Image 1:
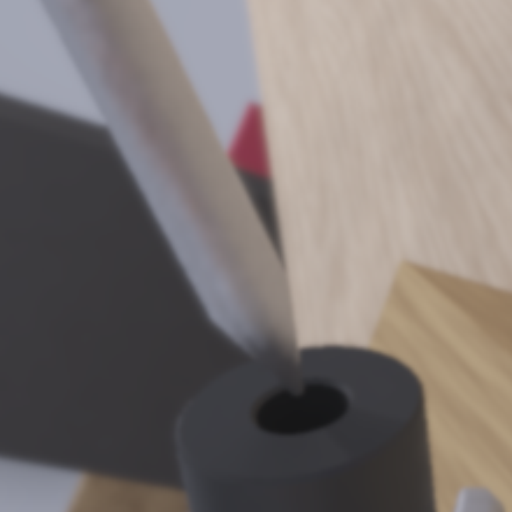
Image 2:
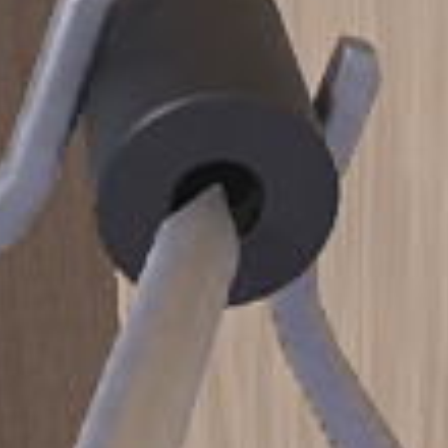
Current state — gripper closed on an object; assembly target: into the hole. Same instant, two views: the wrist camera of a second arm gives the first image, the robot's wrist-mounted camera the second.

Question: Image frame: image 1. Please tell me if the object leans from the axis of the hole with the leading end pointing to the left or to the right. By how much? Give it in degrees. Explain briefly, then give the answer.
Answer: Leading end at (298, 391)
30 mm back along its center line: (115, 35)
If it were straight, that would be at (239, 6)
The difference has a component of 128.0 px to the left
At about 16.4 px/mm, that's 128.0 / 16.4 = 7.8 mm
Its rear end leans asin(7.8 / 30) = 15° that way, so its leading end points to the right
=> right, 15°
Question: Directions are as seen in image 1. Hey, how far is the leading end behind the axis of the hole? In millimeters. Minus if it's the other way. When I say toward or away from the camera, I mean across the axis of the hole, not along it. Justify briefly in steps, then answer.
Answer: Image 1: leading end at (298, 391), hole at (302, 405)
Image 2: leading end at (217, 189), hole at (219, 205)
Let g be the gap along the axis, d the offset away from image 1's camera, and s the offset to the right in image 1
s ≈ -0.1 mm
In image 1 it looks 1.0 mm out along the axis: 0.85 g + 0.53 d = 1.0
In image 2 it looks -1.2 mm out along the axis: 0.47 g - 0.87 d + 0.15 s = -1.2
Solving: g = 0.2 mm, d = 1.5 mm
=> +1.5
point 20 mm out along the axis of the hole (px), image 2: (252, 344)
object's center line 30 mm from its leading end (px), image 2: (139, 417)
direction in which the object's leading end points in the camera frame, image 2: [0.02, -0.43, 0.90]
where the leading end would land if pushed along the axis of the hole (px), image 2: (217, 187)
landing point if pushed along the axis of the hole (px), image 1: (299, 394)
